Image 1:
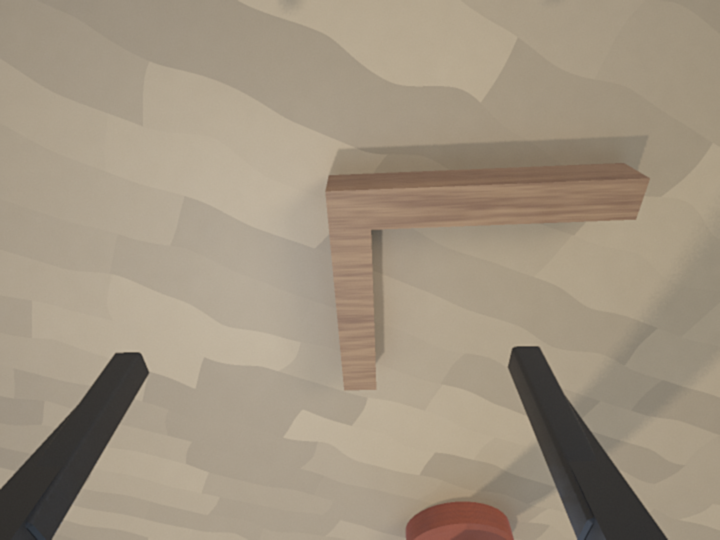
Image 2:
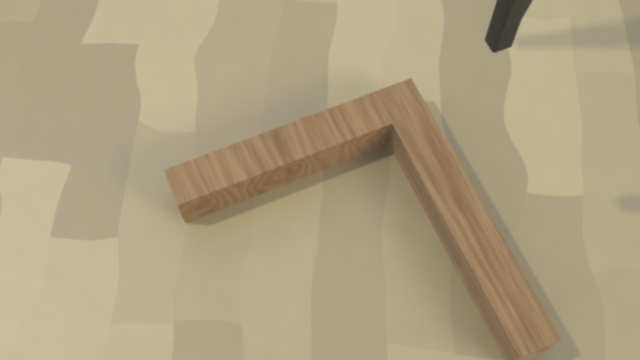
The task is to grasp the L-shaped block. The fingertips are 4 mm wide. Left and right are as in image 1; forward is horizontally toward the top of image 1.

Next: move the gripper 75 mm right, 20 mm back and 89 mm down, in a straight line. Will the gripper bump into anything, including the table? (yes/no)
no

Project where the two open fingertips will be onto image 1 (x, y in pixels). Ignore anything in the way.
(419, 248) and (612, 245)
